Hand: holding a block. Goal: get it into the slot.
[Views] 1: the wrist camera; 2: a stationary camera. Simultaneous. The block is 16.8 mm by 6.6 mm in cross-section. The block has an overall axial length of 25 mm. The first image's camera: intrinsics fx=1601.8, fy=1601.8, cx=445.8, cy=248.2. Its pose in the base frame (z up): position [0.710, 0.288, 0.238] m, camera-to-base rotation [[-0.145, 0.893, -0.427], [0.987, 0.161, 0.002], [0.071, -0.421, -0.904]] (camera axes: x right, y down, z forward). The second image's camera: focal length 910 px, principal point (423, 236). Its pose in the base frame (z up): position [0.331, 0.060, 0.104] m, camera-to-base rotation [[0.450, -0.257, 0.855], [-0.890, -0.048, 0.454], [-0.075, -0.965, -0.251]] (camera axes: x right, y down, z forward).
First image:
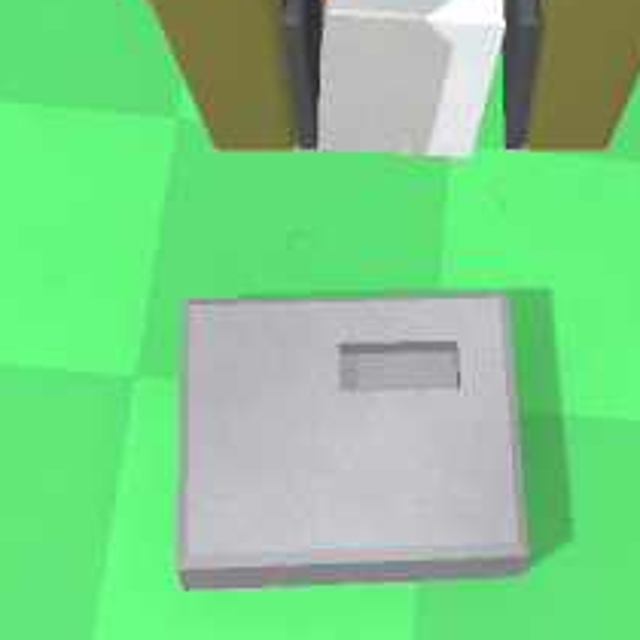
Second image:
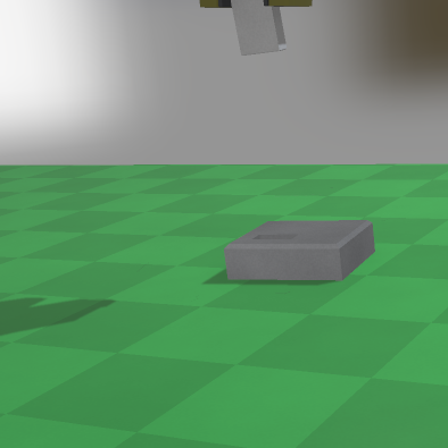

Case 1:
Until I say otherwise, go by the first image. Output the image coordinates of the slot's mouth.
(399, 365)

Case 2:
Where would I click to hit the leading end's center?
(391, 128)

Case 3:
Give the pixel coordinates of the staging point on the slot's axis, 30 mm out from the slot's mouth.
(409, 285)

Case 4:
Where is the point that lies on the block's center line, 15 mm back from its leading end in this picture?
(405, 47)

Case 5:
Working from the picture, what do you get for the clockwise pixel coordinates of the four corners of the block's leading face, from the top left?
(312, 97), (468, 106), (470, 158), (311, 150)

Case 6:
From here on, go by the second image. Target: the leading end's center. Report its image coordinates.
(264, 52)

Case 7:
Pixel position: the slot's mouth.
(275, 236)

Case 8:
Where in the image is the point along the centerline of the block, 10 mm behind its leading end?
(259, 26)

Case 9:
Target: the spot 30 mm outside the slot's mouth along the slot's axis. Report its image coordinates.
(266, 165)

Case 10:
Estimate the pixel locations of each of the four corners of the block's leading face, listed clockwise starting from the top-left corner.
(241, 56), (249, 53), (287, 49), (279, 51)

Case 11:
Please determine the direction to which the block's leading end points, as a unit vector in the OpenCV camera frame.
[0.14, 0.95, 0.27]

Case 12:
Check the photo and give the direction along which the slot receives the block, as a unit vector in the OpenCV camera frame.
[0.08, 0.97, 0.25]

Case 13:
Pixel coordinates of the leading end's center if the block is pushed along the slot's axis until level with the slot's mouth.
(285, 236)

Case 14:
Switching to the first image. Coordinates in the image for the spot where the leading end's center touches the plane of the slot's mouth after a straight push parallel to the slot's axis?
(371, 374)

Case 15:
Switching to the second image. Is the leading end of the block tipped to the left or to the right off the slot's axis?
Right

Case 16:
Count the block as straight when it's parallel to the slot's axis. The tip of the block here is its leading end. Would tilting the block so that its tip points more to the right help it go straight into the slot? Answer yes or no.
no

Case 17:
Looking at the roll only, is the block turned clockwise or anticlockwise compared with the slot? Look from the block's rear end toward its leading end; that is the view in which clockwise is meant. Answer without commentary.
Clockwise

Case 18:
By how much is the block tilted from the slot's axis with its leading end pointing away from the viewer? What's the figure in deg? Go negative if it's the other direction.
1

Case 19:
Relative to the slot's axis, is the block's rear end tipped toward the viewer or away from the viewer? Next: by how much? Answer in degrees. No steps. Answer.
Toward, 1°

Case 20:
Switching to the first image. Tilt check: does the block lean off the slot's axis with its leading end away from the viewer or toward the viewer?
Toward

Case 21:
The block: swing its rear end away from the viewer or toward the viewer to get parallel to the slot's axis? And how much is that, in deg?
Toward, 3°
